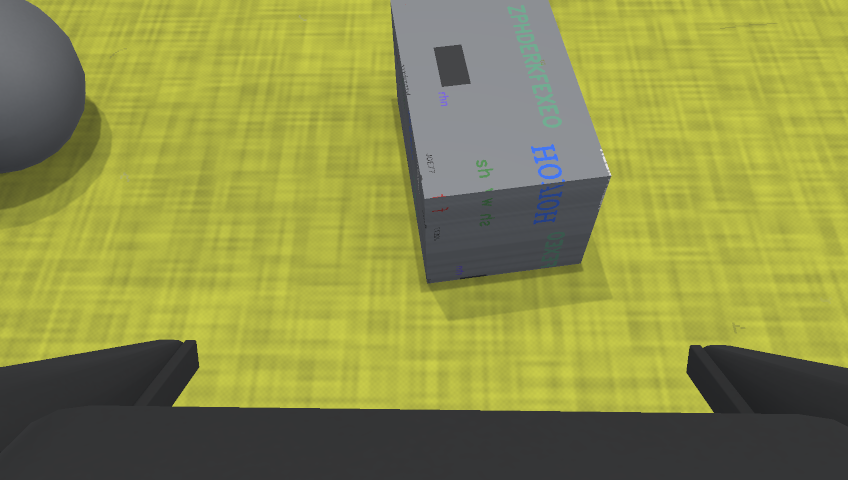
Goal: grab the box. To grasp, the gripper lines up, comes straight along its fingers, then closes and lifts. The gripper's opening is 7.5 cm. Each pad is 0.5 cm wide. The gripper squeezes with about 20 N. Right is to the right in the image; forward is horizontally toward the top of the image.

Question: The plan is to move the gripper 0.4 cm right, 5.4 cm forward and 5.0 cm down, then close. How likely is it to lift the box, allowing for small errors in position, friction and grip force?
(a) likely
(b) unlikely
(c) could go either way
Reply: c

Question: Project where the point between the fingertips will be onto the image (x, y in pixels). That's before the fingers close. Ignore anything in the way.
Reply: [454, 234]
